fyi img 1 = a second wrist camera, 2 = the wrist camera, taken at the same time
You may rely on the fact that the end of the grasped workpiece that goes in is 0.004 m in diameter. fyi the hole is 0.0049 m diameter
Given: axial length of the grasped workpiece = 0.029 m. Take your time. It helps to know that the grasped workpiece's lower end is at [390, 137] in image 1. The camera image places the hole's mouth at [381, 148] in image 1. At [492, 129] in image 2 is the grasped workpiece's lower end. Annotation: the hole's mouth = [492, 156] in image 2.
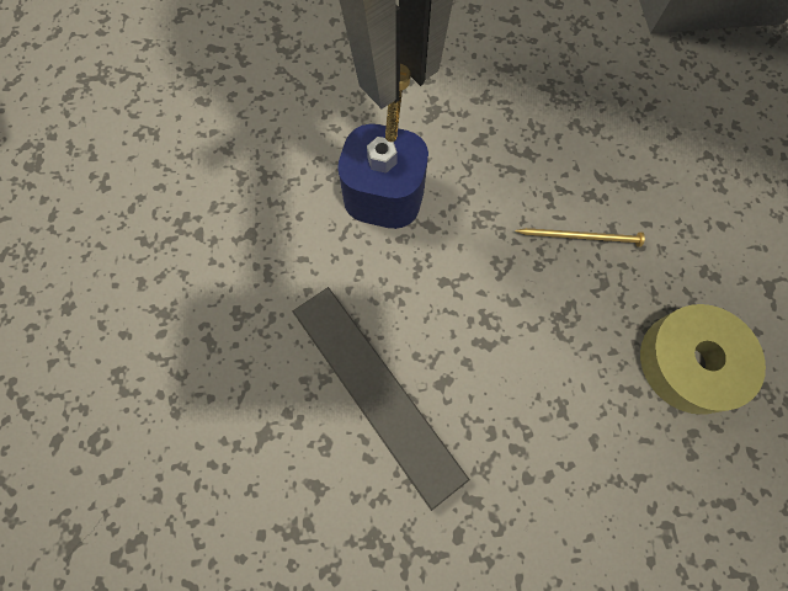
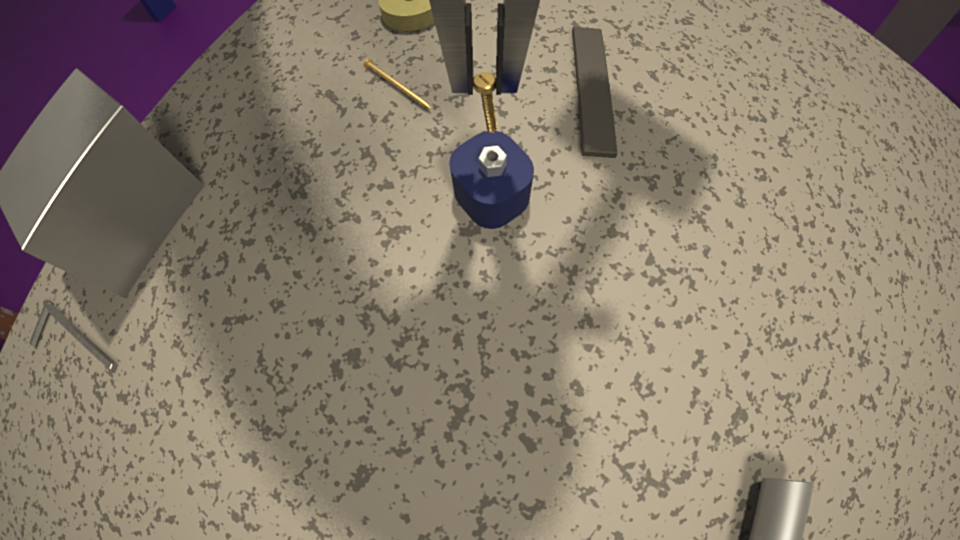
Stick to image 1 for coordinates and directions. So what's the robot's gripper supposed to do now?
Swing the grasped workpiece's rear end 4 degrees left and 3 degrees to the near side, pivoting on its tip. Shift the grasped workpiece 3.2 mm left and 3.8 mm to the far side. Then push it straight in.
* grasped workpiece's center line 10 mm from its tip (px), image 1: [393, 117]
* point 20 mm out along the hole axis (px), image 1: [380, 111]
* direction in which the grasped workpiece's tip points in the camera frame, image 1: [-0.07, 0.37, 0.93]
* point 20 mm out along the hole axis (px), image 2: [492, 126]
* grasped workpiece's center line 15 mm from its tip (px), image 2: [488, 104]
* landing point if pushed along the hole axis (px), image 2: [492, 145]
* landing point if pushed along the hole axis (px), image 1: [390, 157]
